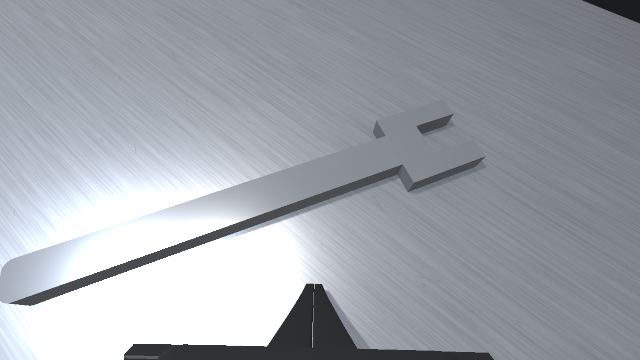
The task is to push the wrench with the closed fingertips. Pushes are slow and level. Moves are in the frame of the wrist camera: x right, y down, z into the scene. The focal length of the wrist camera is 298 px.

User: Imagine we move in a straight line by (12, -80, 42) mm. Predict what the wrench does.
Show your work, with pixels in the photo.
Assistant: The push goes from (314, 288) to (334, 135).
In the photo, it goes mostly up.
The center of mass is at (287, 191).
The push's line passes right of the center of mass.
Pushing up, right of the center of mass, turns it counterclockwise.
Answer: It slides, and turns counterclockwise by about 15° (seen from above).

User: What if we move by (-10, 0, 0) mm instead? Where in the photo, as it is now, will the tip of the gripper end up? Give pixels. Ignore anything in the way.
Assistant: (293, 288)
